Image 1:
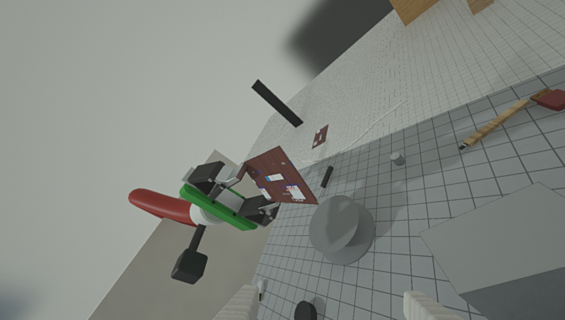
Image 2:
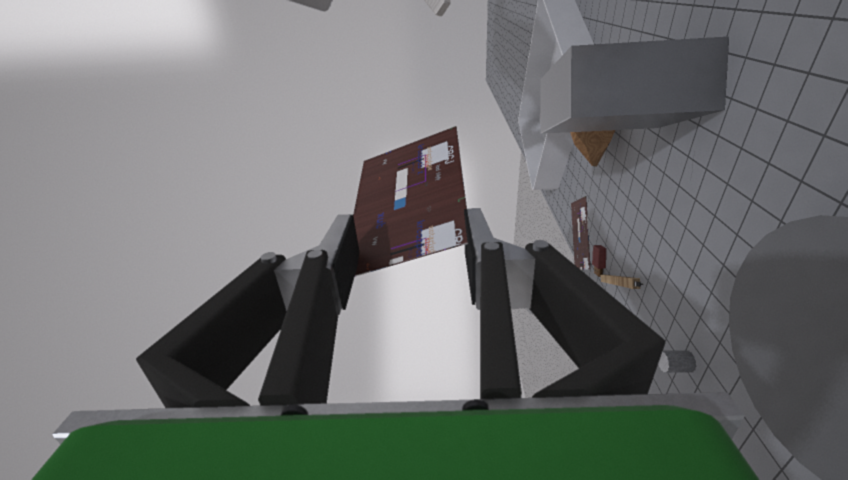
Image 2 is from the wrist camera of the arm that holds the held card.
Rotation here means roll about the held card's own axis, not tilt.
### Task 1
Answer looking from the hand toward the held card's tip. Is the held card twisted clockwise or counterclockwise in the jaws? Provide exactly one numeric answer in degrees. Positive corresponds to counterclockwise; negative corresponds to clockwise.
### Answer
19

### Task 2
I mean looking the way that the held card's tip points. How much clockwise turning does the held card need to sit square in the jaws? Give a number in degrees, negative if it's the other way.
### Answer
19

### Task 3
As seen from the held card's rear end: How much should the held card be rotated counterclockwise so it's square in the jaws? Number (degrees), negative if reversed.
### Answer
-19

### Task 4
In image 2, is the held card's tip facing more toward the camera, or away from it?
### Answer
Away

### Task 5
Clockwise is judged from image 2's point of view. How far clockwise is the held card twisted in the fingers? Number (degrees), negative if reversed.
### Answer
-19

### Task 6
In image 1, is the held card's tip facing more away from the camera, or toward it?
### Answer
Toward
